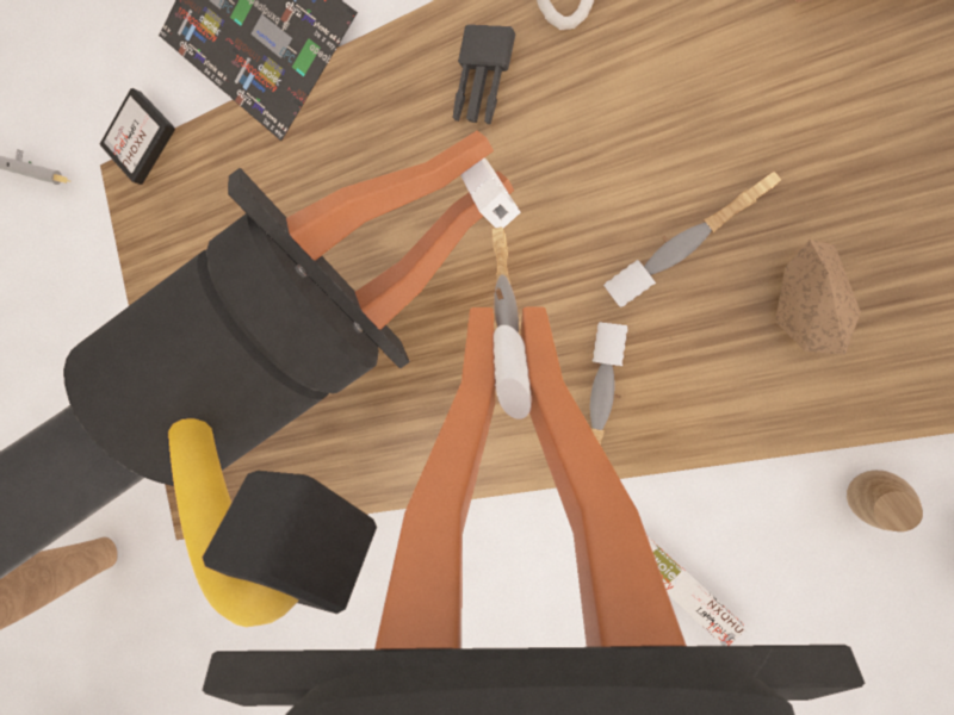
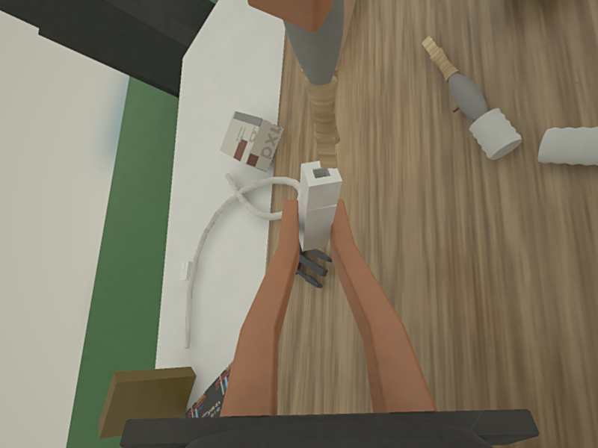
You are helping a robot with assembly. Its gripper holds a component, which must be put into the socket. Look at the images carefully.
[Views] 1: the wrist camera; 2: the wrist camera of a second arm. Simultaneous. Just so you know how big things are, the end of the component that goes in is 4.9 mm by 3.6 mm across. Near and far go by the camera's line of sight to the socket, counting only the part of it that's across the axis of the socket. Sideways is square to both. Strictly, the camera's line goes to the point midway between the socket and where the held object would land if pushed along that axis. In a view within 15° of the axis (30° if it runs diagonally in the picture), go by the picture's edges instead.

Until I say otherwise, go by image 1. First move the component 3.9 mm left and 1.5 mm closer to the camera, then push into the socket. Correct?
Not yet. That move goes the wrong way. Tilt the component's back end 9.9° right and 10.8° farther from the camera, pivoting on its leading end. Roll it 23.5° counterclockwise, as seen from its back end. Move the component 3.9 mm right and 1.5 mm closer to the camera. Then slide it straight in.
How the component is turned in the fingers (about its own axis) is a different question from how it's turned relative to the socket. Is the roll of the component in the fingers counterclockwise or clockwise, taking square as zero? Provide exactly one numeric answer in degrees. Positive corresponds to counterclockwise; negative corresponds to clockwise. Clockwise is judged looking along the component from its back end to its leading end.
17.4
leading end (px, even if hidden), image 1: (499, 232)
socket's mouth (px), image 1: (500, 212)
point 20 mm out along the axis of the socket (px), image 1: (517, 241)
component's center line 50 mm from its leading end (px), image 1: (506, 313)
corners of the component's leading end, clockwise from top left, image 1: (493, 228), (501, 226), (504, 236), (496, 238)
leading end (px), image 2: (329, 164)
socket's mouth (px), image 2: (321, 172)
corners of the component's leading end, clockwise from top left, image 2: (323, 159), (336, 160), (335, 168), (322, 167)
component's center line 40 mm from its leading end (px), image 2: (317, 52)
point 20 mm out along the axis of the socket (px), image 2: (328, 124)
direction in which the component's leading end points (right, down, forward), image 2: [0.15, 0.38, 0.92]
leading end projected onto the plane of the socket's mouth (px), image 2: (326, 181)
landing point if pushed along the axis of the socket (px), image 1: (492, 221)
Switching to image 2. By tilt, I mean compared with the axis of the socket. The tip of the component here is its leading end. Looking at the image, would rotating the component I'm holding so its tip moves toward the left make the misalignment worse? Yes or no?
No
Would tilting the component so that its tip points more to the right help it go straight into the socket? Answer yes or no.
no
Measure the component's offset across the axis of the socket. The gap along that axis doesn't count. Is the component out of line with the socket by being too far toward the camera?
Yes
